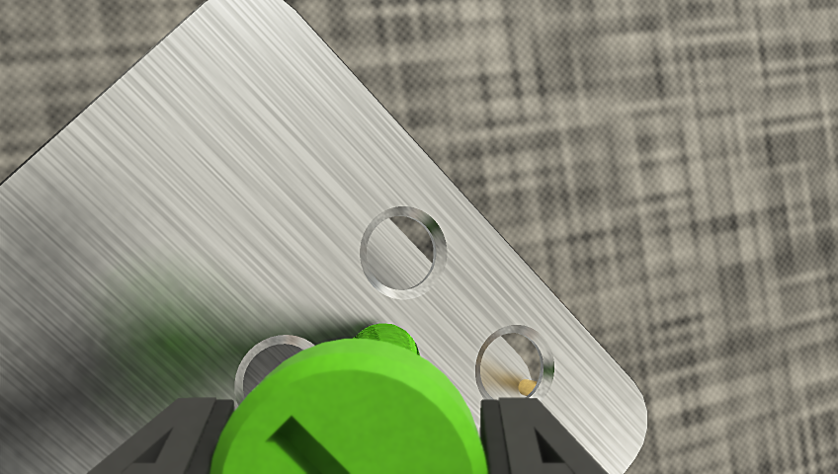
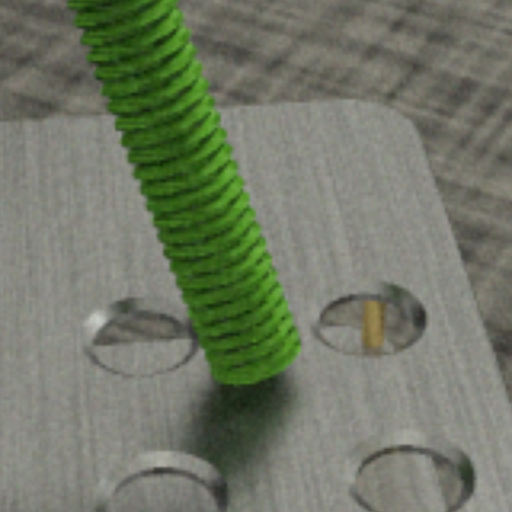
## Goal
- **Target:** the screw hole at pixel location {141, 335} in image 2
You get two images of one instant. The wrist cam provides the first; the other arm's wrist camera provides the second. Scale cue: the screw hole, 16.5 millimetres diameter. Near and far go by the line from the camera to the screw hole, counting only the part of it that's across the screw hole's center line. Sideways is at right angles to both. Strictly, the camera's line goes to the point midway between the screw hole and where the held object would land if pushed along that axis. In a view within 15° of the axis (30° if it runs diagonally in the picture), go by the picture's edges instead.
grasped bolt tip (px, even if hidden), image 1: (383, 358)
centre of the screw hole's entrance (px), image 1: (283, 384)
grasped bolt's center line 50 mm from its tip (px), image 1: (371, 406)
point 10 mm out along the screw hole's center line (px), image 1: (295, 390)
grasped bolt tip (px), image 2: (257, 359)
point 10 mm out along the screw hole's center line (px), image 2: (139, 289)
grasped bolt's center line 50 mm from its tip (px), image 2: (152, 82)
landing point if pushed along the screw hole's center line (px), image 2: (257, 372)
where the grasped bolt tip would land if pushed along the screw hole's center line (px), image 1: (379, 357)

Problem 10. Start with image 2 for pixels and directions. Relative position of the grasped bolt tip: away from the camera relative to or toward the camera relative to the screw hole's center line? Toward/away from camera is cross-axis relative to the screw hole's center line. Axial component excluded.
toward

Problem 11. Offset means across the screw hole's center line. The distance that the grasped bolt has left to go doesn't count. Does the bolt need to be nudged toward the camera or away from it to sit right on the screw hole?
Away from it

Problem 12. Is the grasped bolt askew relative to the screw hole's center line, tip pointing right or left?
right

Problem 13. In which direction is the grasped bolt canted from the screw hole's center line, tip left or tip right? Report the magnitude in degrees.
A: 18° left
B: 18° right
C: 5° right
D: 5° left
B

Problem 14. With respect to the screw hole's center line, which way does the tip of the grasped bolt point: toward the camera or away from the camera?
toward

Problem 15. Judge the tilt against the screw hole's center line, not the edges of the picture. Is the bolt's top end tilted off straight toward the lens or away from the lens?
Away from the lens, 13 degrees.

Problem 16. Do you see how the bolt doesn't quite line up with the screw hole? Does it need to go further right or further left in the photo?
It needs to go further left.

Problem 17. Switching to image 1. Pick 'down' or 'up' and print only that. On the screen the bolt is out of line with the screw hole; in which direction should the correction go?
down

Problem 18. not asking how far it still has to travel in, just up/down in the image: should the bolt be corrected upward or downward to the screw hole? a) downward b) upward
a
